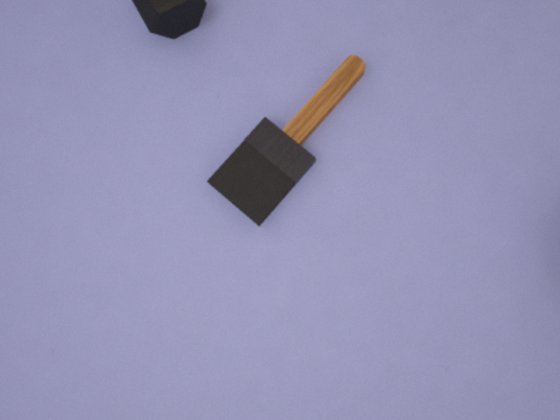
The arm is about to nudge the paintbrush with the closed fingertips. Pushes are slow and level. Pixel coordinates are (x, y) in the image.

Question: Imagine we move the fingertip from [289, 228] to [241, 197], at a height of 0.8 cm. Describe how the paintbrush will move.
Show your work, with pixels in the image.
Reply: In the image, it goes mostly left.
The center of mass is at [284, 145].
The push's line passes below the center of mass.
Pushing left, below the center of mass, turns it clockwise.
Answer: It slides, and turns clockwise by about 20° (seen from above).
